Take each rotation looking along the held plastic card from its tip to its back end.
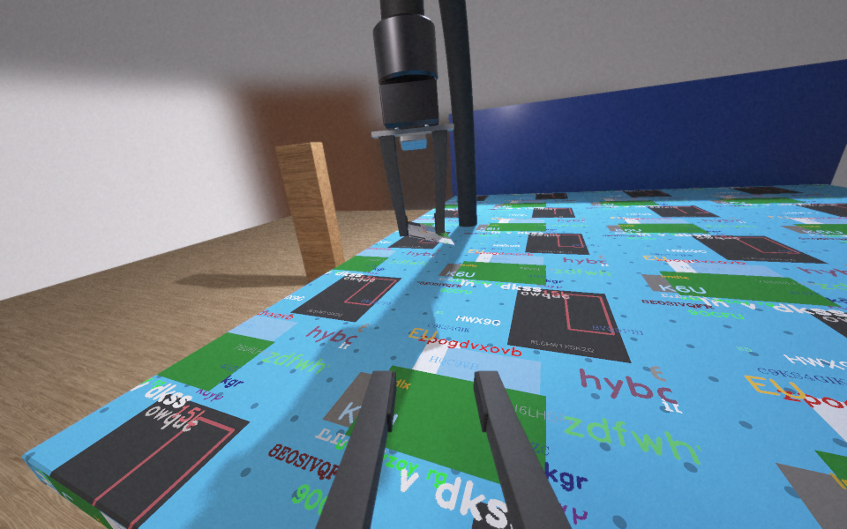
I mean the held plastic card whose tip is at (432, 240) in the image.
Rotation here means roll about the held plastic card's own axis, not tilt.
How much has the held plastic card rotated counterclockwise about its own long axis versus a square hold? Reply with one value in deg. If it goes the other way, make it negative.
-18
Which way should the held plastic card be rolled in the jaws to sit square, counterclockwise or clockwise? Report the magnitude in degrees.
Counterclockwise, 18 degrees
